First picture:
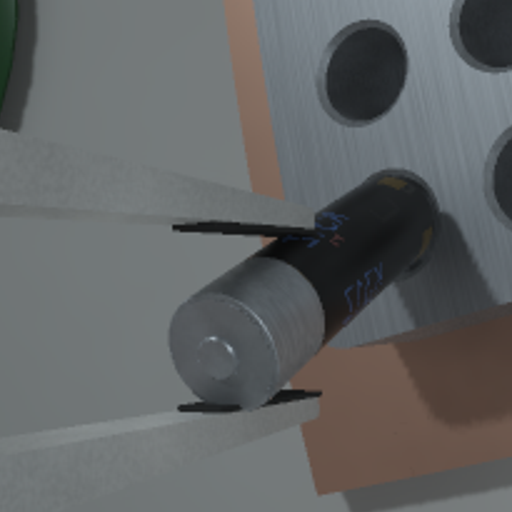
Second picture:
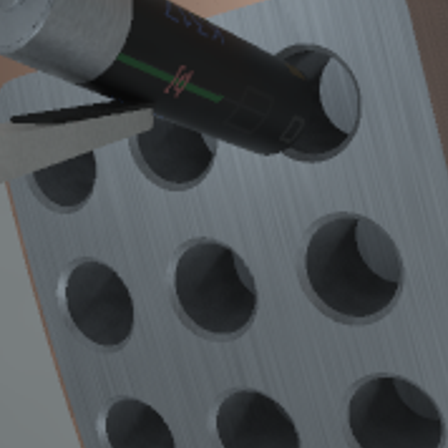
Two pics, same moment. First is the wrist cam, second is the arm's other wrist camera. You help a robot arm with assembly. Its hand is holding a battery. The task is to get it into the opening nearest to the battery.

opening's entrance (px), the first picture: (391, 225)
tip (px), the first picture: (391, 219)
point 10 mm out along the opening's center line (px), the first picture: (364, 222)
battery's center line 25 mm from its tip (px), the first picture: (338, 261)
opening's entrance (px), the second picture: (306, 103)
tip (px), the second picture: (273, 109)
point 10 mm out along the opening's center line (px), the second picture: (282, 108)
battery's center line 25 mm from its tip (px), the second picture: (190, 71)
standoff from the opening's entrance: 6.3 mm
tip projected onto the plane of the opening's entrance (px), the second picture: (289, 105)
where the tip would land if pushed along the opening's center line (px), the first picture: (407, 221)

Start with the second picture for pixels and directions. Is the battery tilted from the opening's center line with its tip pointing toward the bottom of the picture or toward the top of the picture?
down

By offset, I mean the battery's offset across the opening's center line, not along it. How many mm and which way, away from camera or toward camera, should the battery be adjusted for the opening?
4.0 mm toward the camera.

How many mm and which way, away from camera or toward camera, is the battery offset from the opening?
4.0 mm away from the camera.

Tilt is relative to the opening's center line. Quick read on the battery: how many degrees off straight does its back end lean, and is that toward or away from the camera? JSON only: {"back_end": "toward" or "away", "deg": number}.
{"back_end": "away", "deg": 3}

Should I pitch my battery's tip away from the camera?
Yes.
